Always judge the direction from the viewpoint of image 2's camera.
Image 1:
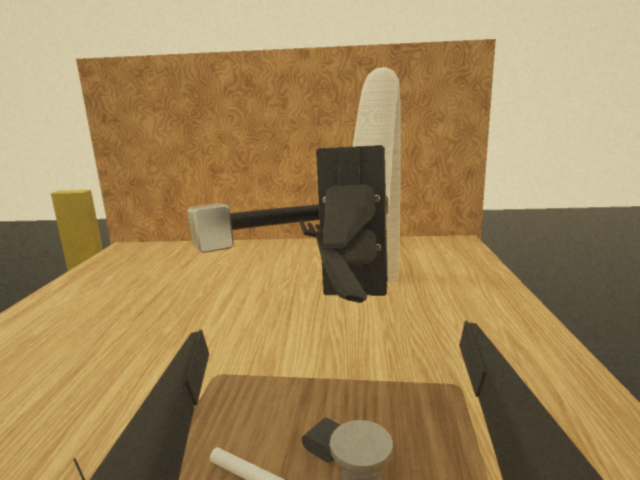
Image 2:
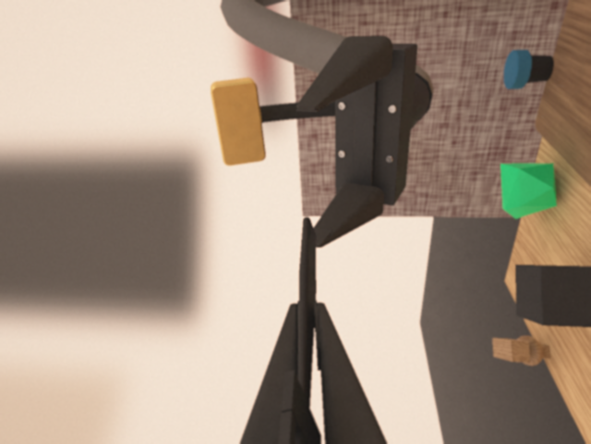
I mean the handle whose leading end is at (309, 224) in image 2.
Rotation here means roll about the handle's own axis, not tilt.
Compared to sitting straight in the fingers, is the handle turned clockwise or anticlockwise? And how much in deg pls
16.4 degrees anticlockwise

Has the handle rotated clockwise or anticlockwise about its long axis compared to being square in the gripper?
Anticlockwise
